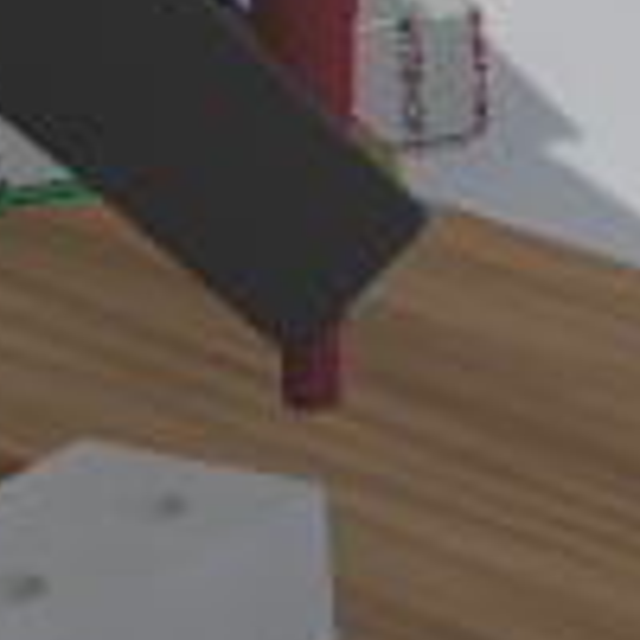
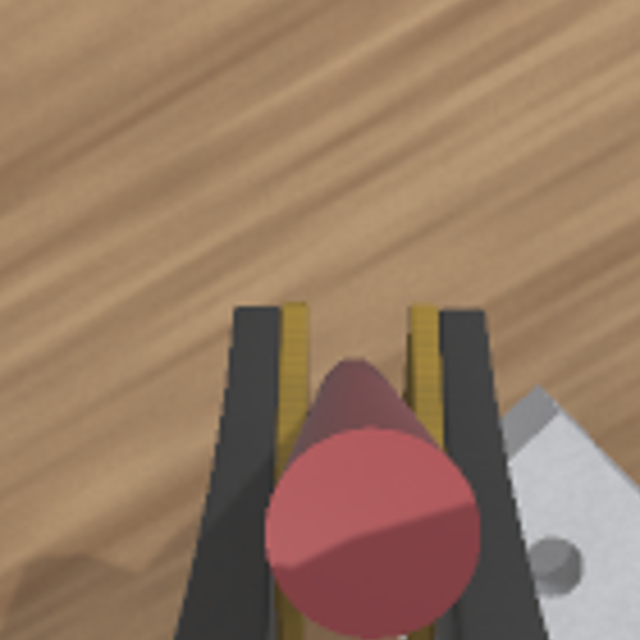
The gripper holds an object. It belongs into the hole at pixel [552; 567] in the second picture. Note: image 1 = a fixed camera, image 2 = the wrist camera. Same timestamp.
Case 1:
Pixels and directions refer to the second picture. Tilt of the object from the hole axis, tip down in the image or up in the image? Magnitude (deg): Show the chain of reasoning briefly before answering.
Tip at (353, 385)
50 mm back along its center line: (369, 508)
If it were straight, that would be at (367, 554)
The difference has a component of 44.9 px up in the image
At about 17.74 px/mm, that's 44.9 / 17.74 = 2.5 mm
Its tail end leans asin(2.5 / 50) = 3° that way, so its tip points down in the image
Answer: down, 3°

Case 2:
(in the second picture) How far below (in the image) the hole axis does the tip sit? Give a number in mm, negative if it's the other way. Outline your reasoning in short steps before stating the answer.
Tip at (353, 385), hole at (552, 567)
Gap along the axis ≈ 0.3 mm
Pushed straight in, it lands at (353, 384)
Its miss has a component of 181.1 px up in the image
Scale that way ≈ 11.0 px/mm
Offset = 181.1 / 11.0 = 16.5 mm
Answer: -16.5

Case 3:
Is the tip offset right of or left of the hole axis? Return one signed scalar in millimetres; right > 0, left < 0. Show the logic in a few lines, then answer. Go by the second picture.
Tip at (353, 385), hole at (552, 567)
Gap along the axis ≈ 0.3 mm
Pushed straight in, it lands at (353, 384)
Its miss has a component of 202.3 px left
Scale that way ≈ 11.35 px/mm
Offset = 202.3 / 11.35 = 17.8 mm
Answer: -17.8

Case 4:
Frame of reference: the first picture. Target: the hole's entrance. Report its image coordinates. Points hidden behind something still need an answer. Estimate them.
(150, 507)

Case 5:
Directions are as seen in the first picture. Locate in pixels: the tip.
(311, 401)

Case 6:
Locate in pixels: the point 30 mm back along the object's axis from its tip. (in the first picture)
(304, 57)

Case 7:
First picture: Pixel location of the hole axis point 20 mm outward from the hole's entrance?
(131, 273)

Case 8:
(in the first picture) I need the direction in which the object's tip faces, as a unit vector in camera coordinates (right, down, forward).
[0.01, 0.94, 0.34]

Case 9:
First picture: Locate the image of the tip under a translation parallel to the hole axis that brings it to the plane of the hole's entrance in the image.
(311, 404)
